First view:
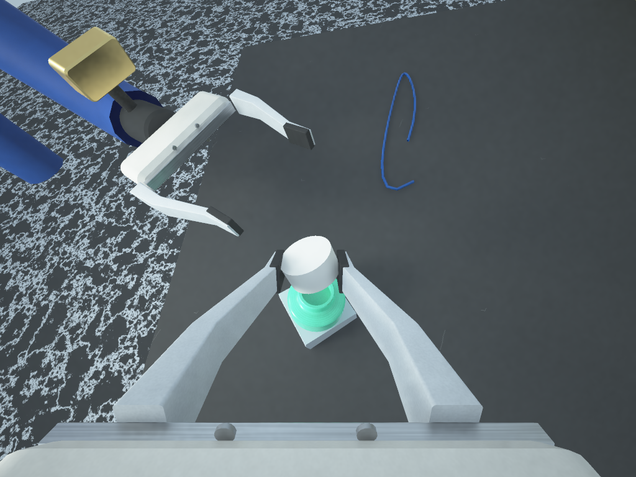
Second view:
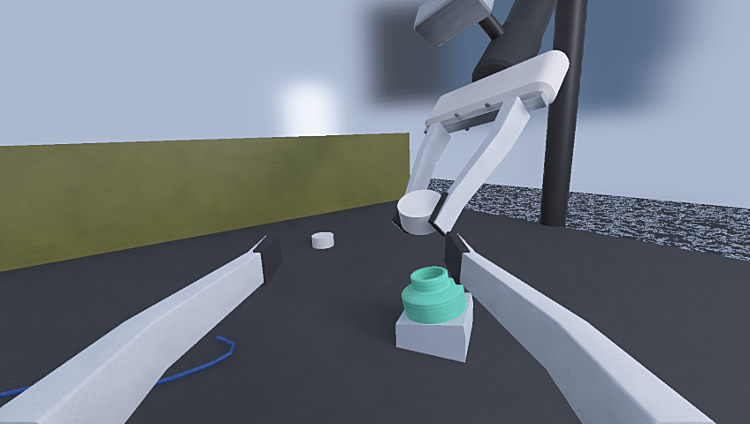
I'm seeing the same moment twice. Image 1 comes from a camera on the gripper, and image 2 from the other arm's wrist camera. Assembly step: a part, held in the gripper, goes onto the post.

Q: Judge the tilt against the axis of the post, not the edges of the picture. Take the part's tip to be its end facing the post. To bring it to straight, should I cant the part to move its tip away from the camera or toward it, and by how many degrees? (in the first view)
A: Tip away from the camera, 19°
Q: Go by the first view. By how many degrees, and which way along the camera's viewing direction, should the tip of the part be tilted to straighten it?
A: 19° away from the camera
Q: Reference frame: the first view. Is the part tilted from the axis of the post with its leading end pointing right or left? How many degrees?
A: Right, 21°
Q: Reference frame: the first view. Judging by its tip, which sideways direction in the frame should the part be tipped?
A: Left
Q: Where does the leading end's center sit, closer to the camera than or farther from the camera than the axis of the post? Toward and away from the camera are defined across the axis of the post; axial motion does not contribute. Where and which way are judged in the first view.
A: Closer
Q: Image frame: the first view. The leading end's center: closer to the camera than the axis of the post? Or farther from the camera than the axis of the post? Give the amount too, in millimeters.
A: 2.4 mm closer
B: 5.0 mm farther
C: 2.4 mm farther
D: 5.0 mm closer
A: D
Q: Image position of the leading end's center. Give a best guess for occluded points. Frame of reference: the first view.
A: (315, 272)
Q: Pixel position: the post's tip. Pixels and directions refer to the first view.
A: (316, 290)
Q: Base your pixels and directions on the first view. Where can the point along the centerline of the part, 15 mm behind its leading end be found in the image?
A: (306, 257)
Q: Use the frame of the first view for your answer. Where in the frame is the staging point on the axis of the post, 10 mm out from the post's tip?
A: (316, 286)
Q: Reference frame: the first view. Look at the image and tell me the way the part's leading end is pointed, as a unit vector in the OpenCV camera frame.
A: [0.36, 0.74, 0.57]
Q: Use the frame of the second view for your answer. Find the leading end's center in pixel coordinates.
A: (422, 220)
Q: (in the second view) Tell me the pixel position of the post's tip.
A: (428, 273)
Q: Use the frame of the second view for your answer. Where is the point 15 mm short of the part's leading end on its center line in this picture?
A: (420, 206)
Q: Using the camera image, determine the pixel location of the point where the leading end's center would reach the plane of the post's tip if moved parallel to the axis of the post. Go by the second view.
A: (432, 271)
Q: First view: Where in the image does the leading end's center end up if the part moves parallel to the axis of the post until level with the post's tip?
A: (315, 296)
